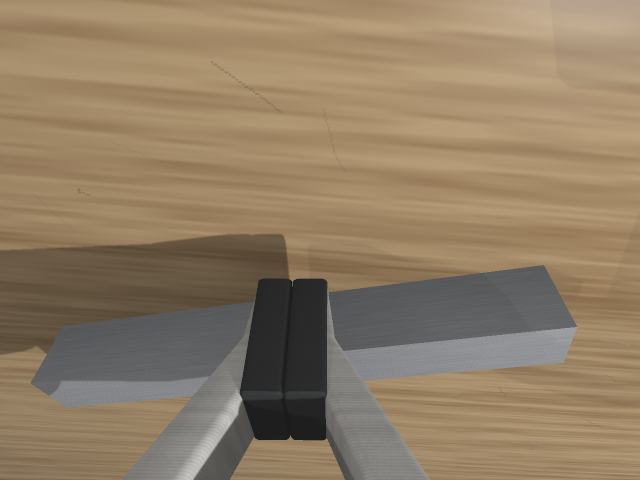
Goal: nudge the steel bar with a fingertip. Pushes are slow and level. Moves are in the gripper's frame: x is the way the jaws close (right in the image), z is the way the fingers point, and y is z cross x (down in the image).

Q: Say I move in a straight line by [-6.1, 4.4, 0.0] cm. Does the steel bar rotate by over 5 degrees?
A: Yes.

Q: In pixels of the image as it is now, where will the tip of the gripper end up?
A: [139, 379]

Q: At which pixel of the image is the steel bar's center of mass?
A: [285, 342]

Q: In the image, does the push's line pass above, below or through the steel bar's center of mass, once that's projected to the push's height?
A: Above it

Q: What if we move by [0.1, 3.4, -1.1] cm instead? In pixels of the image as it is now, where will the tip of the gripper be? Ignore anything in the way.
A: [302, 396]

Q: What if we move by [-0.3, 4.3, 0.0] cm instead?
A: [295, 379]

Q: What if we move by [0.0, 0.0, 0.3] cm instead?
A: [295, 300]
